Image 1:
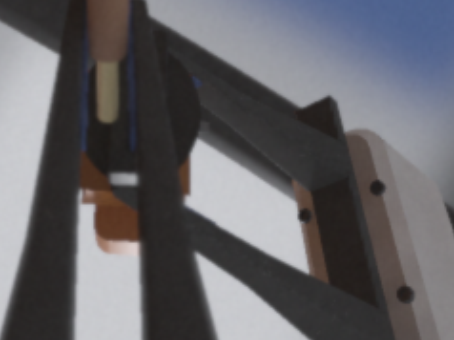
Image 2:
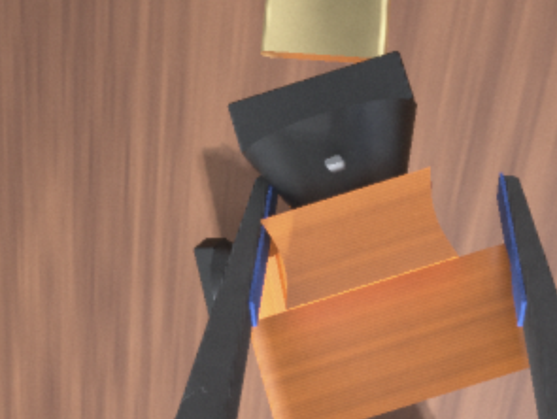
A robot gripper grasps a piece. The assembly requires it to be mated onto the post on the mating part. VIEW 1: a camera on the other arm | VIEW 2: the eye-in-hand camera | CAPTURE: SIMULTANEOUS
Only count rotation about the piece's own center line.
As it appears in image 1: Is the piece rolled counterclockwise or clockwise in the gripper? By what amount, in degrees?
Clockwise, 3.7°
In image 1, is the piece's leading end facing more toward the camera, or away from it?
Toward
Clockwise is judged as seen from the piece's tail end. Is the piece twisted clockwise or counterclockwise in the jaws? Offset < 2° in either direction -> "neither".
Counterclockwise
